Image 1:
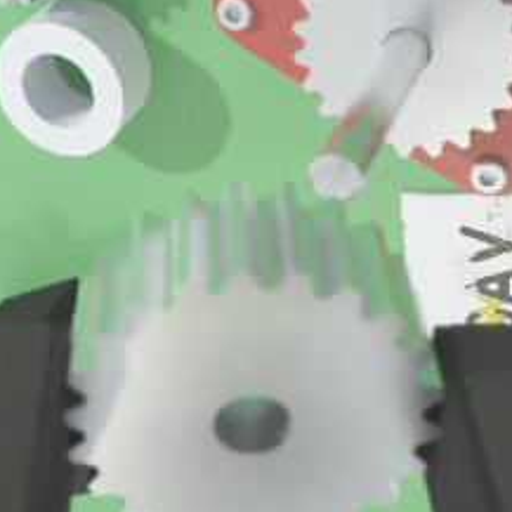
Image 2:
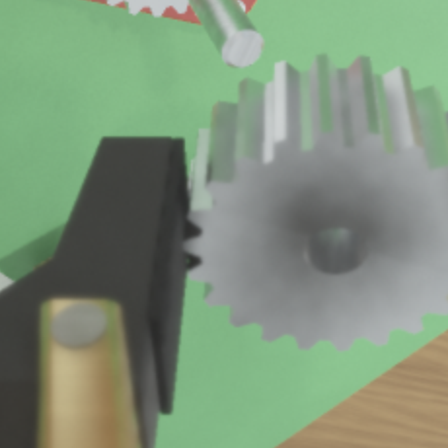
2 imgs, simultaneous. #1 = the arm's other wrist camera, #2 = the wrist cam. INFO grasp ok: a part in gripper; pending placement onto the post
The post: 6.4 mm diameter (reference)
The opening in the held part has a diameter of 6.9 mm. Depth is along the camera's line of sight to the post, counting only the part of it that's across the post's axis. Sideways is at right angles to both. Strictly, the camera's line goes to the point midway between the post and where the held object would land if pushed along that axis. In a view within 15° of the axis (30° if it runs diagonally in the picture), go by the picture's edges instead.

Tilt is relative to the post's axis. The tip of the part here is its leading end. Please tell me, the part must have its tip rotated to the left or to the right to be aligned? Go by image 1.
To the right.
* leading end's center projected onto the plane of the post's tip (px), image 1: (324, 187)
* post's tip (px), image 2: (244, 52)
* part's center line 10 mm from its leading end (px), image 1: (250, 396)
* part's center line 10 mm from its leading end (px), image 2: (334, 227)

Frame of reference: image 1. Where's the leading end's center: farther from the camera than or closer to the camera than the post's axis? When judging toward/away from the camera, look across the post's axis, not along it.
farther

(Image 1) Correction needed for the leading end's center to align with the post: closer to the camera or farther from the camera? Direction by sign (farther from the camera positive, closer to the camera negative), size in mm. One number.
-1.1
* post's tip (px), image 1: (332, 182)
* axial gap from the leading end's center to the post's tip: 27.9 mm
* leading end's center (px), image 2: (330, 169)
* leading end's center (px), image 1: (245, 326)
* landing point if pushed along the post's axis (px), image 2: (250, 46)
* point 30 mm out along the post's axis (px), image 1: (247, 334)
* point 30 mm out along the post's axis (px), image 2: (330, 187)

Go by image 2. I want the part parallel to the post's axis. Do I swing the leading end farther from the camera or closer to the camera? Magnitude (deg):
closer, 11°

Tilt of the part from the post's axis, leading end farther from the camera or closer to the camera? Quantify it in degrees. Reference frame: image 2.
farther, 11°
